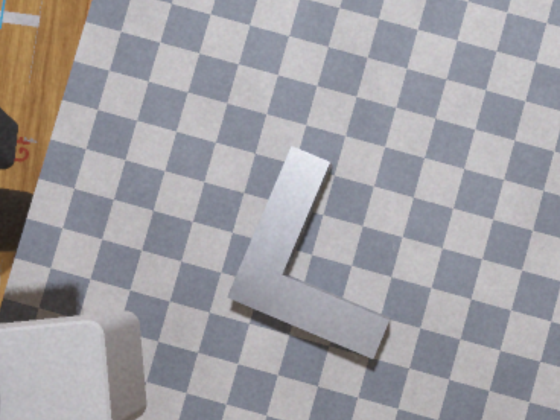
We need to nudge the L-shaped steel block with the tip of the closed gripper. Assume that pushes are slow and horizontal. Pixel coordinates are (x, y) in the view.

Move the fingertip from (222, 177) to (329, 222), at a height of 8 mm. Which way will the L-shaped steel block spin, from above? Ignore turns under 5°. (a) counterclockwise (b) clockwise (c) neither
b
